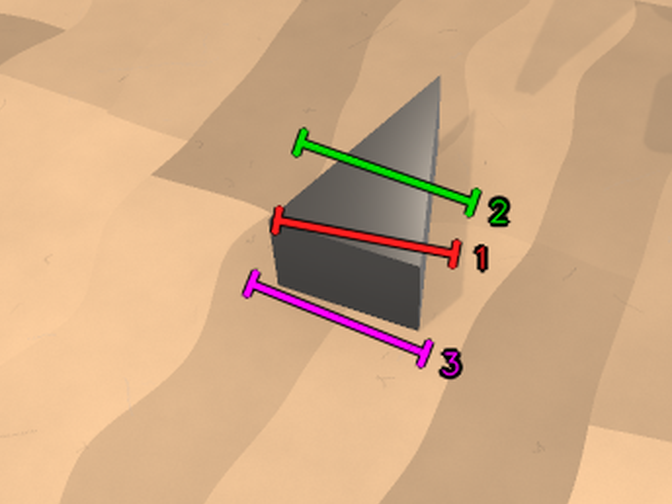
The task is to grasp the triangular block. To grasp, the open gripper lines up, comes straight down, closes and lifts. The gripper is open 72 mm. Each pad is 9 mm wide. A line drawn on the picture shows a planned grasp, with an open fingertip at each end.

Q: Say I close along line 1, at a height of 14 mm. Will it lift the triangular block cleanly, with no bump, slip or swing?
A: Yes
